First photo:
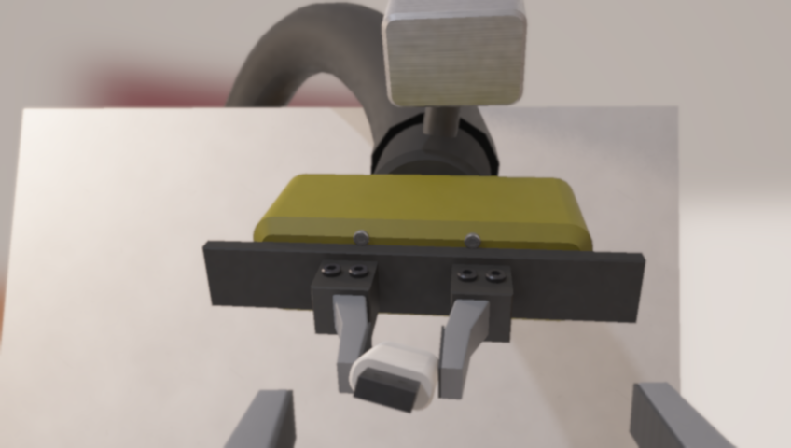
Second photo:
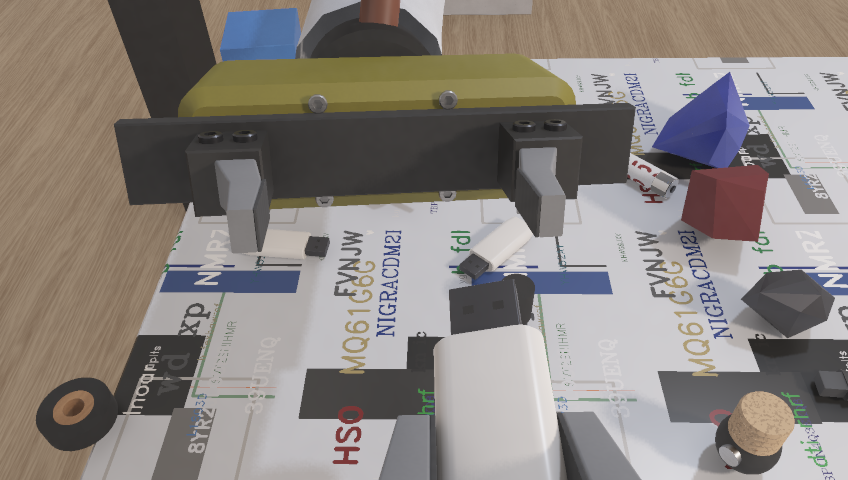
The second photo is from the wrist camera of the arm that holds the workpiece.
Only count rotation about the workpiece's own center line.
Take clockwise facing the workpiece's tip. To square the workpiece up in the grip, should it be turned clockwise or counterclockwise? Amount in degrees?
12 degrees counterclockwise
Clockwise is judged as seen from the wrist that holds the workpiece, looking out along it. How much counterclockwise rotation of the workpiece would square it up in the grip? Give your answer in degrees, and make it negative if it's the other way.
-12
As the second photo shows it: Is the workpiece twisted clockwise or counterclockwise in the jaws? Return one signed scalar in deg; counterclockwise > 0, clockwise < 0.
12
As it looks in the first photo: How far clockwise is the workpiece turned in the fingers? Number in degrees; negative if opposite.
12
